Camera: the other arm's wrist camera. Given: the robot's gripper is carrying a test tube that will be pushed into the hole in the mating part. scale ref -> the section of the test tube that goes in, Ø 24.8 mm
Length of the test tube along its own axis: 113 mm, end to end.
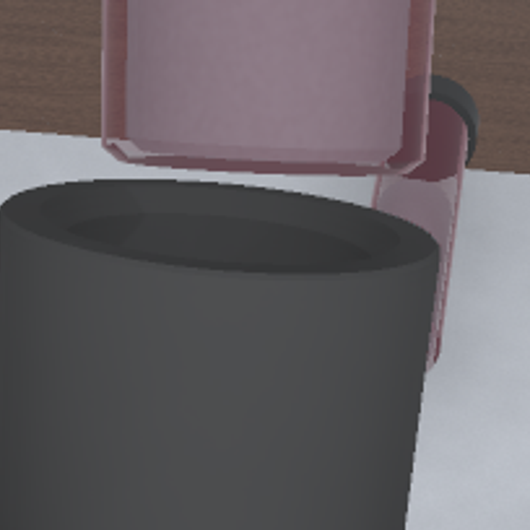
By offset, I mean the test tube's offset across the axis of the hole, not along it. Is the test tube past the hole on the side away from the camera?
No

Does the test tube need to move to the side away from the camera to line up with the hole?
Yes

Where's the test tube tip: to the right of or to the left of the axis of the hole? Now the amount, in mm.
2.9 mm right

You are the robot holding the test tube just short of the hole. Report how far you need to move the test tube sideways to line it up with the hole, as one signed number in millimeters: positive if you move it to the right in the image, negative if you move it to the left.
-2.9 mm

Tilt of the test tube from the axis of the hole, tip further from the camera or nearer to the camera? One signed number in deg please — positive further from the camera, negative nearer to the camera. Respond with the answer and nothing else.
-6

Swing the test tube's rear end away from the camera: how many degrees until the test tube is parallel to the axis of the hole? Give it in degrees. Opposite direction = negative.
-6

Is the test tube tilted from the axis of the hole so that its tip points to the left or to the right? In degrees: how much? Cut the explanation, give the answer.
3 degrees right

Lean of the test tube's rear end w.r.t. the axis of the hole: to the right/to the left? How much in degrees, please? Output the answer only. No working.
3 degrees left
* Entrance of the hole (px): (221, 221)
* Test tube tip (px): (262, 165)
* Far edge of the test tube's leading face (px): (262, 158)
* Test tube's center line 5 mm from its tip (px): (265, 97)
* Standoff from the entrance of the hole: 5.9 mm
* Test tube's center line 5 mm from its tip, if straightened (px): (268, 98)
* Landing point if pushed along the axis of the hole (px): (256, 242)
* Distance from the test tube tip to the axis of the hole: 7.3 mm
